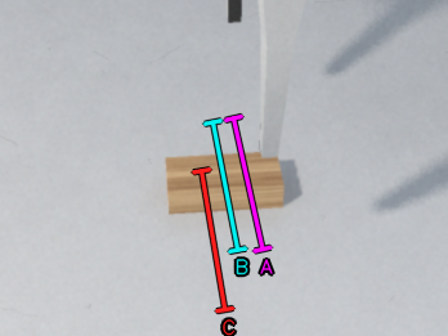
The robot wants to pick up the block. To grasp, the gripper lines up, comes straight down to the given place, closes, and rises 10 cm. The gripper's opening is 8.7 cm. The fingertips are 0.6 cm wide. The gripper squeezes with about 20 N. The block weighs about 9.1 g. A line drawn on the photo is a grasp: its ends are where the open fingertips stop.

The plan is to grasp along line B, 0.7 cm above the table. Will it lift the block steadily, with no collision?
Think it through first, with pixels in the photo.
Open fingertips: (212, 122) and (237, 249)
Way in: clear.
The fingers overlap it by 0.6 cm from their tips.
Width at the pads: 2.3 cm
Once gripped, the pads press on it head-on.
Weight: about 9.1 g
Center of mass: (223, 182), 0.1 cm horizontally from the middle of where it's gripped
The pads can hold that.
Answer: Yes.
